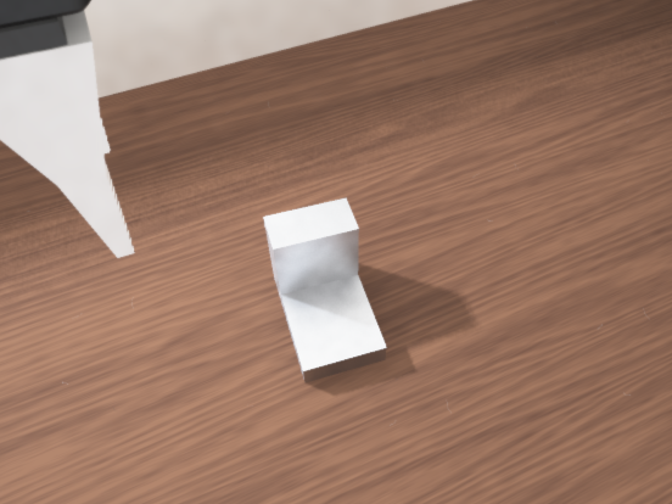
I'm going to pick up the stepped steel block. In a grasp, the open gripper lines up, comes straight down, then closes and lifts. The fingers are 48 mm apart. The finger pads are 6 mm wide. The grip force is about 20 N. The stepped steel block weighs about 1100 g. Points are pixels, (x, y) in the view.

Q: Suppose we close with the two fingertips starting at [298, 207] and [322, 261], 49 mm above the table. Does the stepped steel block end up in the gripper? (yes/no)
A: yes
